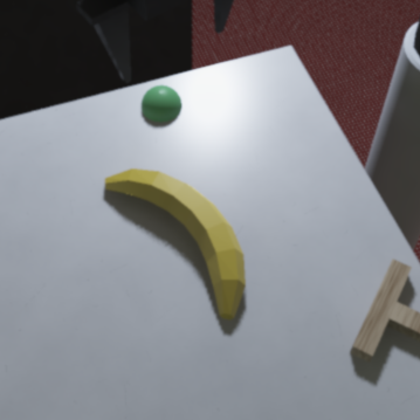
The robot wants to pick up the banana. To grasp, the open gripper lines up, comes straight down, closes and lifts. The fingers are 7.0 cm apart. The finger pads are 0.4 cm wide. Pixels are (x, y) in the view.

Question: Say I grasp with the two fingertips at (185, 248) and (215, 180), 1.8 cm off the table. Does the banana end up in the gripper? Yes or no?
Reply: No
